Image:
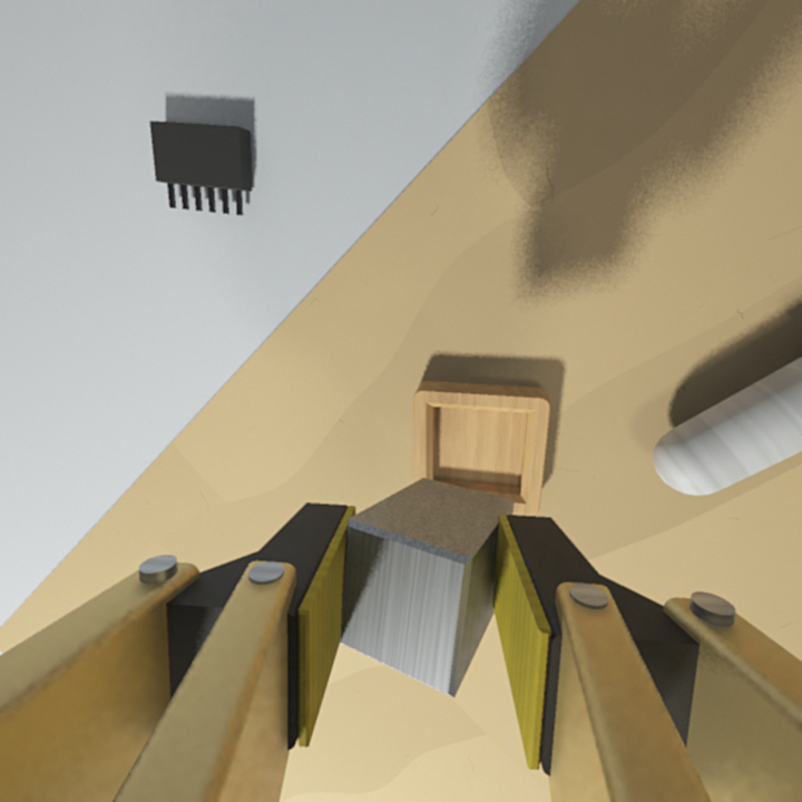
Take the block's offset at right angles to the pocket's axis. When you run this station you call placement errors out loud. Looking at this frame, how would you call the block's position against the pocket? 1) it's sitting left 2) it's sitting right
1
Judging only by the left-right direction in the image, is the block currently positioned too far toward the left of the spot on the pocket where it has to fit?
Yes
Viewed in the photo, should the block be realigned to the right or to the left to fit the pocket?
Right
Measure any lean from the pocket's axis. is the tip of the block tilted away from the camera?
yes
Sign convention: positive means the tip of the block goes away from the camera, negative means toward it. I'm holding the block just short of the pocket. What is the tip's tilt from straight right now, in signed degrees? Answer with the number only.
17
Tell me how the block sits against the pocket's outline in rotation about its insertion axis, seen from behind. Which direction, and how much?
Clockwise, 2 degrees
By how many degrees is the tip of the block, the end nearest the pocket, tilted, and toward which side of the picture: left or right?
14° to the right
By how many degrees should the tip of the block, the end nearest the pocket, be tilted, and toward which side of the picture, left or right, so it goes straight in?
14° to the left
